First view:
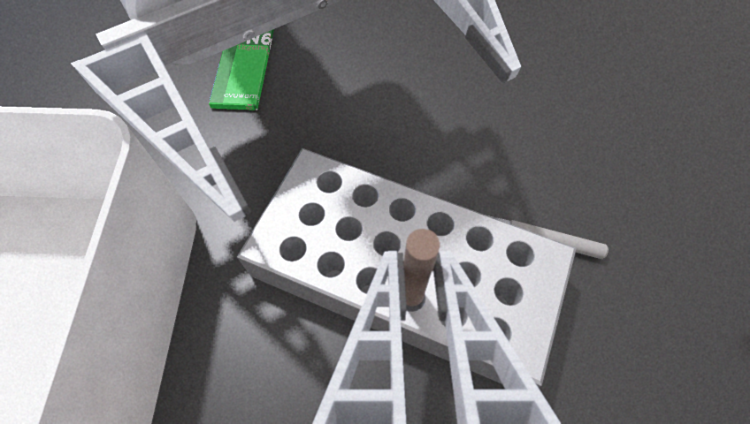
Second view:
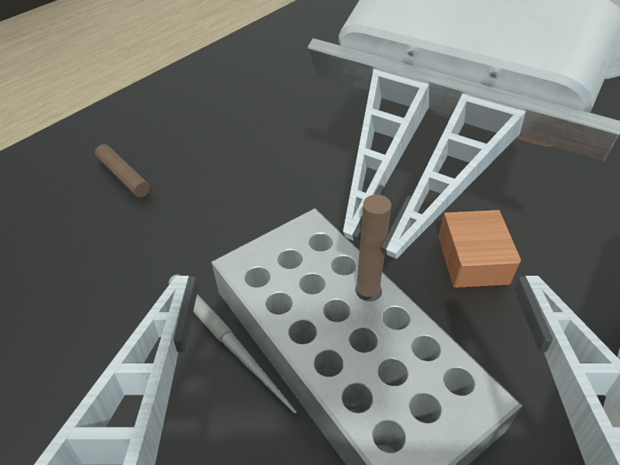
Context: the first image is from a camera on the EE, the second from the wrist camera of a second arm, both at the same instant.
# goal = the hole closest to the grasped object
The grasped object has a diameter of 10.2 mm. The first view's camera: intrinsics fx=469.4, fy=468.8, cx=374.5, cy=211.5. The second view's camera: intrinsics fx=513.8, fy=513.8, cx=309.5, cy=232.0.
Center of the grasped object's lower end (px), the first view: [411, 293]
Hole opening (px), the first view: [410, 296]
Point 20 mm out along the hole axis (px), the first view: [414, 281]
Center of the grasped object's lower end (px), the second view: [368, 287]
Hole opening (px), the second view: [368, 290]
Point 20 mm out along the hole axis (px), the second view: [372, 260]
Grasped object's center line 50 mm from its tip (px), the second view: [377, 204]
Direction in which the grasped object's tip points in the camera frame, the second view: [0.02, 0.68, 0.73]
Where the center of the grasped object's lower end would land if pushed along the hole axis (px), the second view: [367, 291]
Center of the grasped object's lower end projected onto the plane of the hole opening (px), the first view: [411, 295]
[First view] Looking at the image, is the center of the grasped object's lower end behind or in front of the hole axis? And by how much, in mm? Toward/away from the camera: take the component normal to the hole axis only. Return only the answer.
Behind, 0.7 mm
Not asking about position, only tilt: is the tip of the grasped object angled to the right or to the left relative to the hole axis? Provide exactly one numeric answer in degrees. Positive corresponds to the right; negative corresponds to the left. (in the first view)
0
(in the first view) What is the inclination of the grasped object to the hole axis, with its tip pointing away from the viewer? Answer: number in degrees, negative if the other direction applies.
0
